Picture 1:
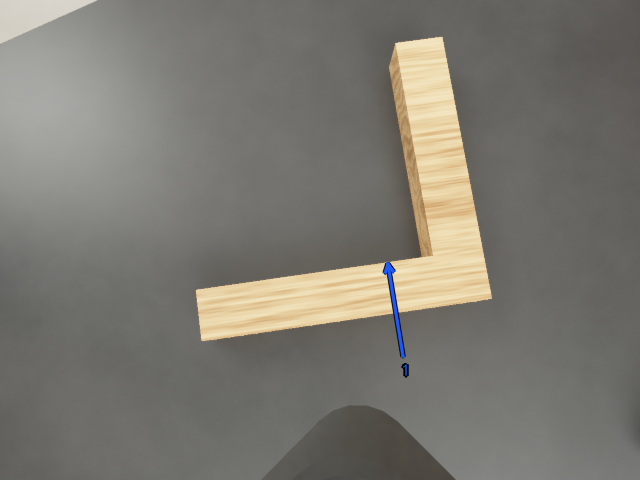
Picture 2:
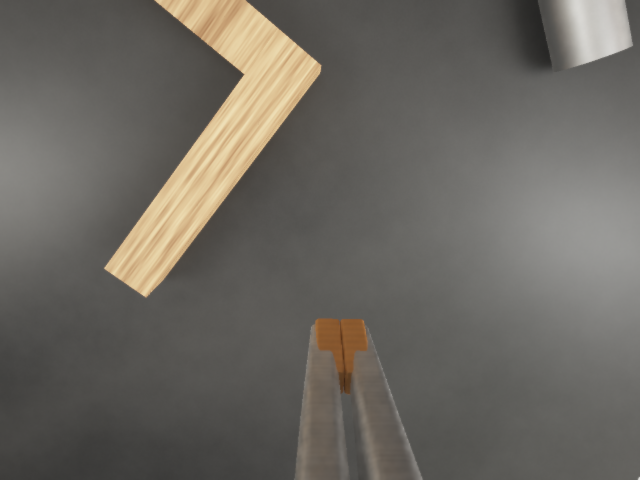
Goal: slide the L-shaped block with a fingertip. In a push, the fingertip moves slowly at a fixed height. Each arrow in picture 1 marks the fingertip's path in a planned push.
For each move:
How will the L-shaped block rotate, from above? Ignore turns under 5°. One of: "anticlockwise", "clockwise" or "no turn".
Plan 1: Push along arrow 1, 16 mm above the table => no turn
